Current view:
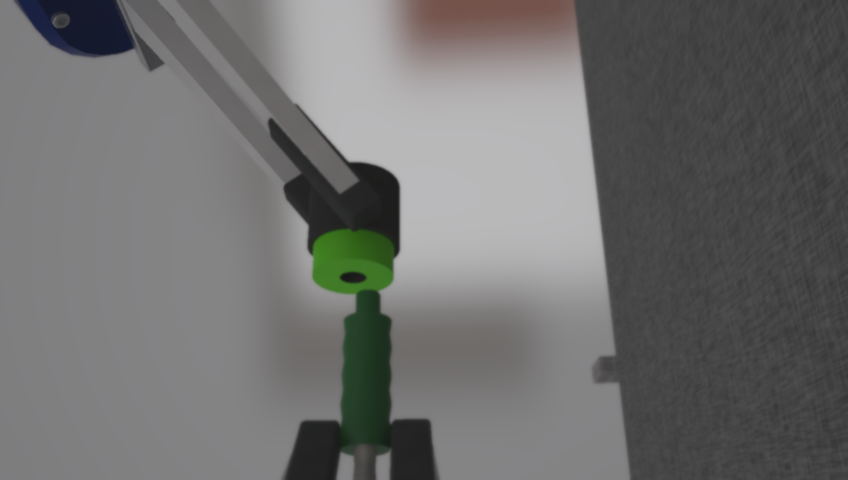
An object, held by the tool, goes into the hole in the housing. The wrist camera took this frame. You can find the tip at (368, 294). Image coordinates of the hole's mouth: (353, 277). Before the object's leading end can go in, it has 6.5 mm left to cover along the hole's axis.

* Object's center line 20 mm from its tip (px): (366, 385)
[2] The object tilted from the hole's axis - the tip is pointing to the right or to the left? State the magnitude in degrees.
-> 0°
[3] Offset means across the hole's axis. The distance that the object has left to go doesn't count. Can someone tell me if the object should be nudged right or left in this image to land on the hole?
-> It should be nudged left.
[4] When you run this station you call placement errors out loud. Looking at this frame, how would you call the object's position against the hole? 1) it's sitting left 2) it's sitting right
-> 2
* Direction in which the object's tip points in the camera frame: [-0.02, -0.86, 0.51]
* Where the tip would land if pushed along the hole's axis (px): (368, 267)
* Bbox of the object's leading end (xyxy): [355, 288, 380, 300]
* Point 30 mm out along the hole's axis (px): (349, 411)
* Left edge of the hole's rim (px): (339, 277)
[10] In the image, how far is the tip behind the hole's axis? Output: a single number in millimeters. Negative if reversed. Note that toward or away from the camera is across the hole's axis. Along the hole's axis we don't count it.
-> -5
